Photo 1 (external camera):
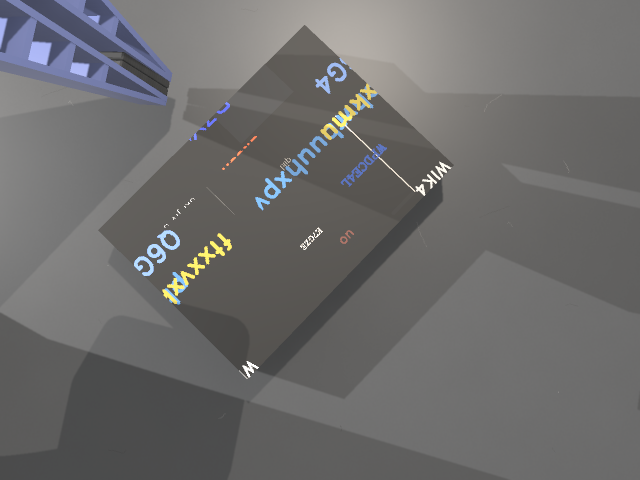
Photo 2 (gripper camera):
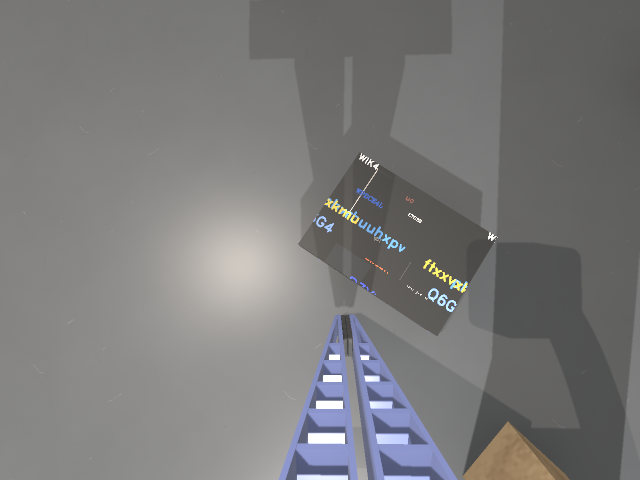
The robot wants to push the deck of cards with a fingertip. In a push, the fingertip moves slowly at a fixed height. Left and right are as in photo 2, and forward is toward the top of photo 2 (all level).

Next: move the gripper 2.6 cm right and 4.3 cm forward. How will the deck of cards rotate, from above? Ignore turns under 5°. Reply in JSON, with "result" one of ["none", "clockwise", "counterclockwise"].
{"result": "none"}
